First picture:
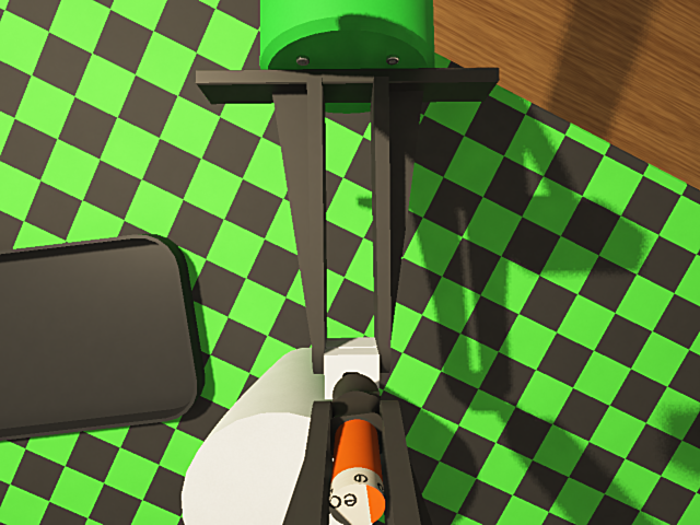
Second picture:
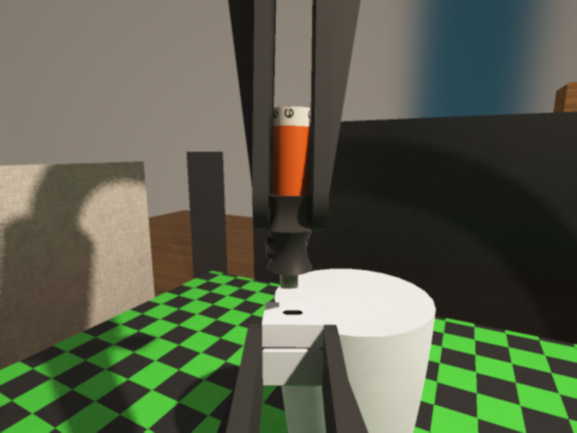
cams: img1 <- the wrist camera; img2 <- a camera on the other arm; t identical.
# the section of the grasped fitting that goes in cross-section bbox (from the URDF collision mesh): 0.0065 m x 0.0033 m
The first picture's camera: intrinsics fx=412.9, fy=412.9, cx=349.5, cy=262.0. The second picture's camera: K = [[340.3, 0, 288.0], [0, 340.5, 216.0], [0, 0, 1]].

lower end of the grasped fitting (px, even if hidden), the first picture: (355, 387)
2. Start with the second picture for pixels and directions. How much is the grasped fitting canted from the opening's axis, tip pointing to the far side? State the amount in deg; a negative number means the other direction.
0
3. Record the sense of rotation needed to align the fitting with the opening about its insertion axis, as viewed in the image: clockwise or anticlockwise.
clockwise
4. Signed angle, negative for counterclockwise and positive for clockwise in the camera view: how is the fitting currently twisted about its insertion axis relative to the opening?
-7°
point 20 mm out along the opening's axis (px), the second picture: (292, 257)
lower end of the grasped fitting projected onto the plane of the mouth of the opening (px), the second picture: (289, 312)
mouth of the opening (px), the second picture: (292, 312)
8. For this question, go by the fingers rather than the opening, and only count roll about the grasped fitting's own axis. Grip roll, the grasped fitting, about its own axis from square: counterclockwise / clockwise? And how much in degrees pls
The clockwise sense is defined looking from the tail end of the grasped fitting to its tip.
7 deg counterclockwise
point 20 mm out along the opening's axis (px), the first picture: (352, 400)
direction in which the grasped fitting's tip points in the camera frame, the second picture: [-0.02, 0.98, 0.19]
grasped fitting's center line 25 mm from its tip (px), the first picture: (356, 422)
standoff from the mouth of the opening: 9.5 mm
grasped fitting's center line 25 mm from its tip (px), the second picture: (290, 216)
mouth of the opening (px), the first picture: (351, 377)
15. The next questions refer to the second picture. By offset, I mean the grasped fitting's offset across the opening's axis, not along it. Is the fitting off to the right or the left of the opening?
It's off to the left.
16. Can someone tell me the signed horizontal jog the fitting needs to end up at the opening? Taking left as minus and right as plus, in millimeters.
+1.3 mm
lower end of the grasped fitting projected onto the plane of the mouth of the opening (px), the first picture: (355, 376)
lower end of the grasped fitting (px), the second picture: (289, 287)
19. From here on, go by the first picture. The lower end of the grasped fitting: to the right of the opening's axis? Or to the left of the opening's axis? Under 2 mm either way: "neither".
neither
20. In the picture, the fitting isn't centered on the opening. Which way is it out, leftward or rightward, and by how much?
Rightward, 1.3 mm
